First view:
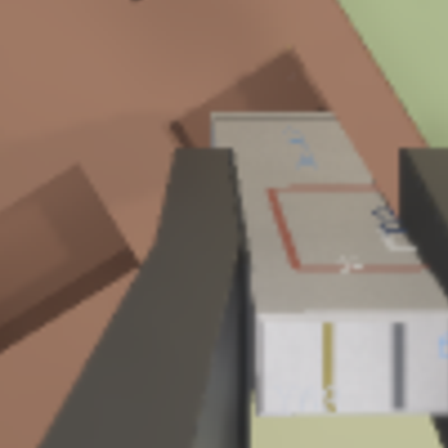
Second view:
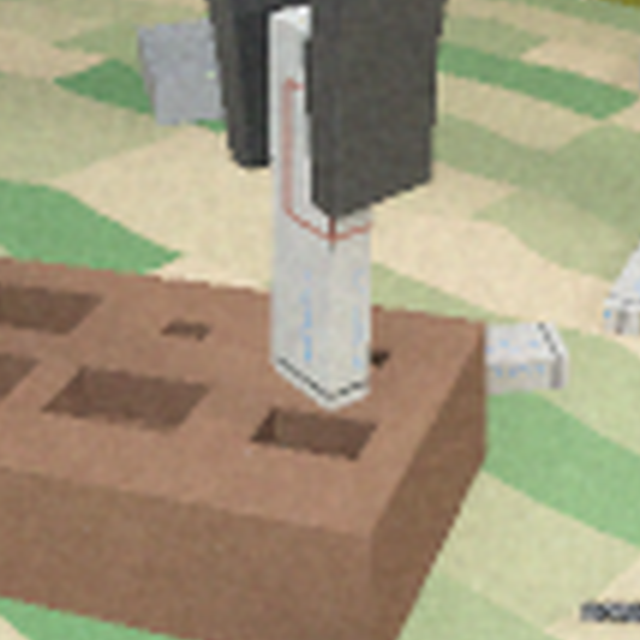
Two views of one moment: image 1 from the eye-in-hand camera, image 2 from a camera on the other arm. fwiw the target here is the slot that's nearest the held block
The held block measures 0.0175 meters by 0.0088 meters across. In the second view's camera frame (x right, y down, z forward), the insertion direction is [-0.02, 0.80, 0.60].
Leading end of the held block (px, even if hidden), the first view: (270, 142)
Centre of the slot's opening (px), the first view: (251, 125)
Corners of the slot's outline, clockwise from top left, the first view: (168, 126), (289, 51), (334, 124), (213, 200)
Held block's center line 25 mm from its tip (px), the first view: (292, 198)
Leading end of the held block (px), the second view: (320, 384)
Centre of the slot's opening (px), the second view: (312, 429)
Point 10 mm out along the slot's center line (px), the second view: (309, 385)
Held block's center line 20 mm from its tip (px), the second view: (320, 290)
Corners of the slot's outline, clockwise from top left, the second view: (273, 403), (377, 420), (354, 457), (247, 439)
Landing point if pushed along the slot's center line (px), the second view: (323, 433)
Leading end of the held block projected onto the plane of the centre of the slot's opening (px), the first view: (266, 120)
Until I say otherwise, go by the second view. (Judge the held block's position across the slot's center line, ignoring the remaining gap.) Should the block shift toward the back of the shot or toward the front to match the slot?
Toward the back
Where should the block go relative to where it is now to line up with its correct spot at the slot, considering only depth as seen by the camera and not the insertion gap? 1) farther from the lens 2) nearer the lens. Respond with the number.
1
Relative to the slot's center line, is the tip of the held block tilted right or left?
Left
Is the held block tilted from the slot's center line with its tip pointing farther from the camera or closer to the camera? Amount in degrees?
1° farther
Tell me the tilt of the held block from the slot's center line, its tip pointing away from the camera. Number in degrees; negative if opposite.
1
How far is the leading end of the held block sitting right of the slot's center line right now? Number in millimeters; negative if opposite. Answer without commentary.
2.0
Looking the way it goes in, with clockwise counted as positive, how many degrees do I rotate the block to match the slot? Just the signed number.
-32
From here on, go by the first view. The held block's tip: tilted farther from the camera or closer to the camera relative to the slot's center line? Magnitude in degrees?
1° farther
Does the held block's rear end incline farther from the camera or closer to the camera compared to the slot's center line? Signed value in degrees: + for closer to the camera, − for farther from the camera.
1
